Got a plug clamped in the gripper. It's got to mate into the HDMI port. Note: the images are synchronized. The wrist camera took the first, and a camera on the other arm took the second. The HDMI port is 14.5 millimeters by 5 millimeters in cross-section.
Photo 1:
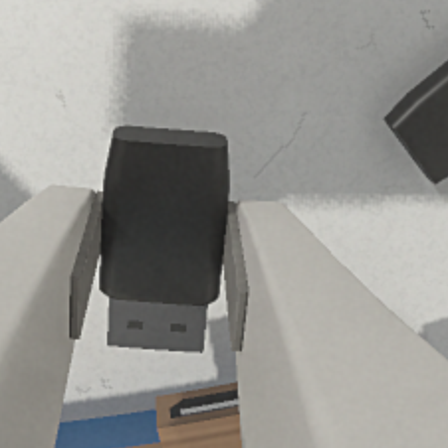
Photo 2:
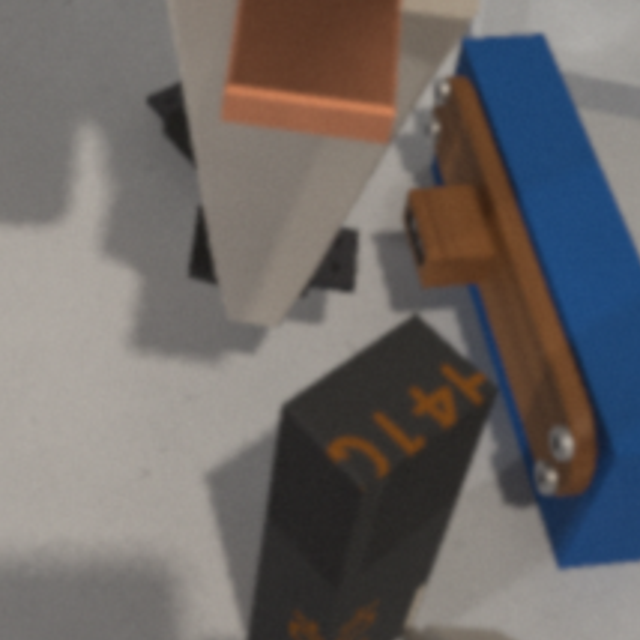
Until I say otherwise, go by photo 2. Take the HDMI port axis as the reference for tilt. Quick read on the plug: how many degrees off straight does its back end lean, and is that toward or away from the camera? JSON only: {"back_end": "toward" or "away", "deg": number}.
{"back_end": "away", "deg": 7}

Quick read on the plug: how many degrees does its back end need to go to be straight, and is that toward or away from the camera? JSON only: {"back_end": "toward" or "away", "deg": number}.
{"back_end": "toward", "deg": 7}

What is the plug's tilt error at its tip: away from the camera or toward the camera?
The tip is off by 7° toward the camera.

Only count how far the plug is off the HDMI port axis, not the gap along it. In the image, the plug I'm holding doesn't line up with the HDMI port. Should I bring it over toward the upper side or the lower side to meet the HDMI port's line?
upper

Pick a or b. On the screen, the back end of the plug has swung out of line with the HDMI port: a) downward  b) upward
b

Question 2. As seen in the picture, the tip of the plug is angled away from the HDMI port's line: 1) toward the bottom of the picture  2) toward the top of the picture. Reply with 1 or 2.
1

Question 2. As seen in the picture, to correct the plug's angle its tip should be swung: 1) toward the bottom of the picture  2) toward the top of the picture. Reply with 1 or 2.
2

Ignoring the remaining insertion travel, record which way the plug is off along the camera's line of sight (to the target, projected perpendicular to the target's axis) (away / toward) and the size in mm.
Toward, 5.5 mm

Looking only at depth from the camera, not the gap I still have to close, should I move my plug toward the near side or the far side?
Toward the far side.
